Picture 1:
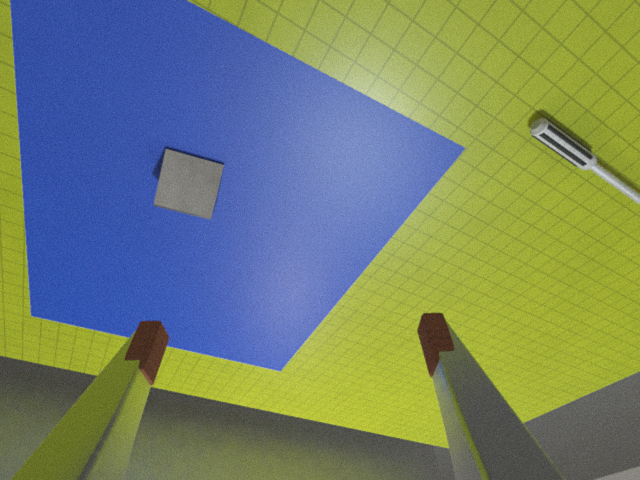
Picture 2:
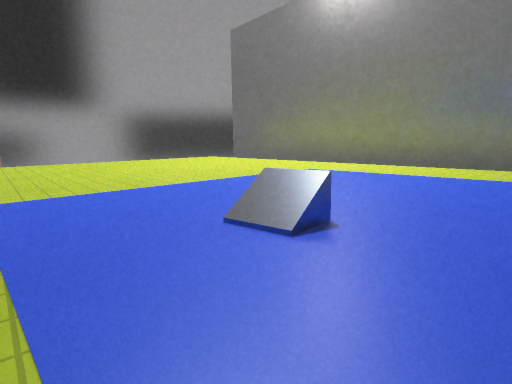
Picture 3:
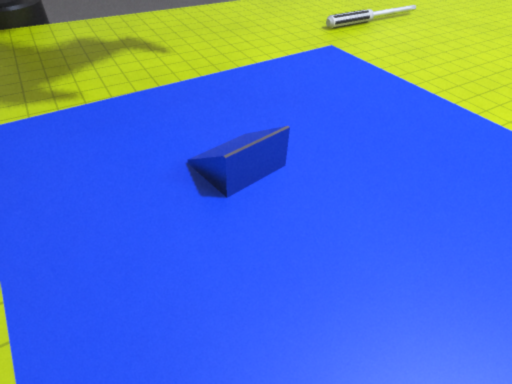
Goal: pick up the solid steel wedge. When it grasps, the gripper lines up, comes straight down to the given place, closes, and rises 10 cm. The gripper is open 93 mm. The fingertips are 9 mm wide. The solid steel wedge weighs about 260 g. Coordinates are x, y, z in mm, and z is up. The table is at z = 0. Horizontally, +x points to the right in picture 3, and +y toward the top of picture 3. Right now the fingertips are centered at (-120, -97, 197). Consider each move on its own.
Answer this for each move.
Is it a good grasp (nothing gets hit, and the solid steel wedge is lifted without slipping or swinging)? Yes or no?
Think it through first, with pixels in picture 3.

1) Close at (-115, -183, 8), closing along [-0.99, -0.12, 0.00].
Open fingertips: (180, 135) and (315, 130)
Their height above the table: 8 mm
Way in: clear.
The fingers overlap it by 3 mm from their tips.
They meet a corner or a slope.
That's too steep for friction to hold.
Answer: No

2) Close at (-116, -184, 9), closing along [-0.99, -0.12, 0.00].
Open fingertips: (178, 134) and (314, 129)
Their height above the table: 9 mm
Way in: clear.
The fingers overlap it by 3 mm from their tips.
They meet a corner or a slope.
That's too steep for friction to hold.
Answer: No
